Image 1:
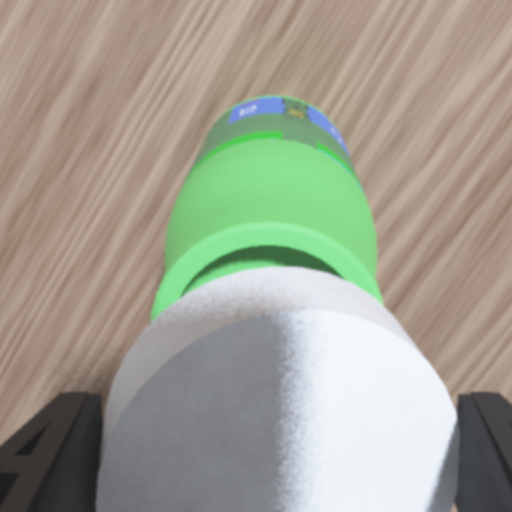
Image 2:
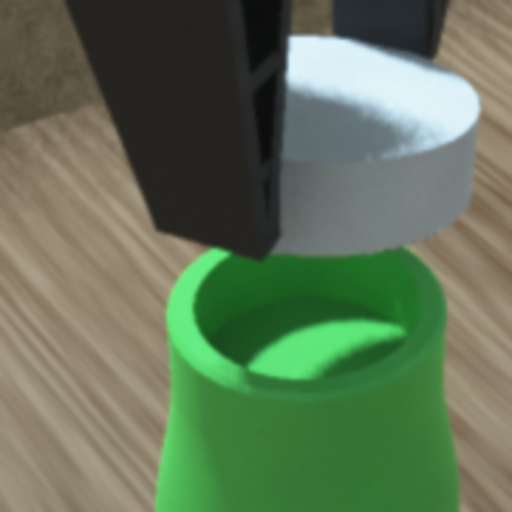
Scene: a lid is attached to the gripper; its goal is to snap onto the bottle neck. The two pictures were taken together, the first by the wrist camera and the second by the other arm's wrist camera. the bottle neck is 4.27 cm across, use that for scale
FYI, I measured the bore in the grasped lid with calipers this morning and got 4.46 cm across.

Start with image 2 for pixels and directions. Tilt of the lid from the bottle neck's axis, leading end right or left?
left

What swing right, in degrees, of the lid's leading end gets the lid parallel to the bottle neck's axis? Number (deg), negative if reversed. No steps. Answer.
3

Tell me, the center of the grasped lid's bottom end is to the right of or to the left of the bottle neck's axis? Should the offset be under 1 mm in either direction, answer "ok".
ok

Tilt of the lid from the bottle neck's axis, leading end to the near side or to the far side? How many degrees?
10° to the near side

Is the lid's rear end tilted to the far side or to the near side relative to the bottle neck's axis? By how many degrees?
10° to the far side
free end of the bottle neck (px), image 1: (268, 336)
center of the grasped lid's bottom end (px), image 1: (269, 418)
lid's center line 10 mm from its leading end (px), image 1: (281, 463)
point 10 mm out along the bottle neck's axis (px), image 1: (267, 368)
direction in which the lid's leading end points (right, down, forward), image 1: [-0.18, -0.17, 0.97]
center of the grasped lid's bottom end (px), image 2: (311, 182)
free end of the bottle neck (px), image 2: (308, 302)
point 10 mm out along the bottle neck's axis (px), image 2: (307, 250)
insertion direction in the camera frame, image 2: [-0.06, 0.84, 0.53]
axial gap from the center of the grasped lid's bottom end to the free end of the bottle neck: 22 mm
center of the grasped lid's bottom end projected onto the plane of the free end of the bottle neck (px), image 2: (312, 301)
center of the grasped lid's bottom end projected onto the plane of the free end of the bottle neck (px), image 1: (271, 338)

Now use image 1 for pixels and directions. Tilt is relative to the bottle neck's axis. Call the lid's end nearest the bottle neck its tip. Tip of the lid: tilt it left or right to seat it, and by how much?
Right by 10°

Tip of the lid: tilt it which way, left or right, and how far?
10° to the right
